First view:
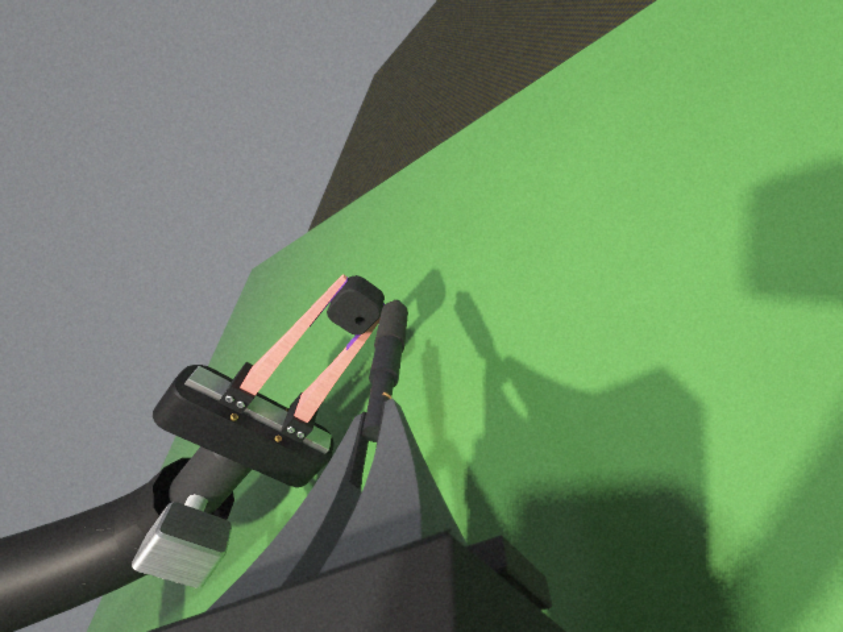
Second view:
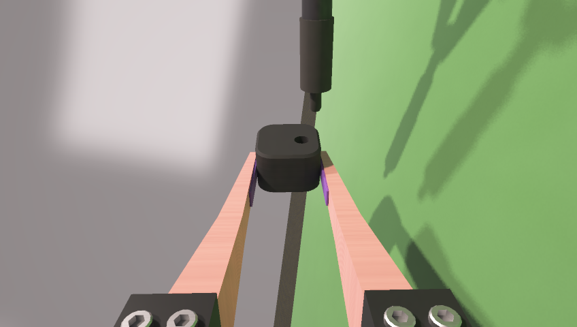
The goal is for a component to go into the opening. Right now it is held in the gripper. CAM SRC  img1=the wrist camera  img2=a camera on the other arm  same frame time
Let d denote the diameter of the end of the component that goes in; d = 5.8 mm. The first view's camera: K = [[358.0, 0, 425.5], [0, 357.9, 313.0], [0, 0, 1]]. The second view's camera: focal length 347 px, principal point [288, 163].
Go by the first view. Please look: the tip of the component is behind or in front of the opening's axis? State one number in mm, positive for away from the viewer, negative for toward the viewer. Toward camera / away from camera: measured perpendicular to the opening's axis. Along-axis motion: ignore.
-21
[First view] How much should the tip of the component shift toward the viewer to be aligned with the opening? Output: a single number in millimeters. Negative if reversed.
-21
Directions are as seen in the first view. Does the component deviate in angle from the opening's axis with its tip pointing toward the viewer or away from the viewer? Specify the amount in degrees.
Away, 2.1°
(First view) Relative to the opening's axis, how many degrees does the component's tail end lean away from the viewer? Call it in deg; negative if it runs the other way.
-2.1
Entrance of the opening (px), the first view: [360, 320]
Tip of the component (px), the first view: [396, 302]
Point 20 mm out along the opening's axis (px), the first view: [353, 340]
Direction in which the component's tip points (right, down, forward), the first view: [0.01, -0.52, 0.85]
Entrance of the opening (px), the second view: [301, 139]
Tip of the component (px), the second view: [315, 110]
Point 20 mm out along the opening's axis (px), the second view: [302, 97]
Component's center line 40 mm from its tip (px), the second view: [316, 26]
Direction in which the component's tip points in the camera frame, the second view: [0.03, 0.85, 0.53]
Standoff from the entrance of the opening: 1 mm
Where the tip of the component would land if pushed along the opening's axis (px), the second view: [315, 112]
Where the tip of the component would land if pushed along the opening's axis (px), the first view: [396, 301]
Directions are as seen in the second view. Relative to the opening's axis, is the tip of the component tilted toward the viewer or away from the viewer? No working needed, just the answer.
Toward
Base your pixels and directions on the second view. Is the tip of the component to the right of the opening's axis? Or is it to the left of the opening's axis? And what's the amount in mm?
Right, 6 mm
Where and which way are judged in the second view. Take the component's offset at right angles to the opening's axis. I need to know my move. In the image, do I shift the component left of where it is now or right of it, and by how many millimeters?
Left of it, 6 mm
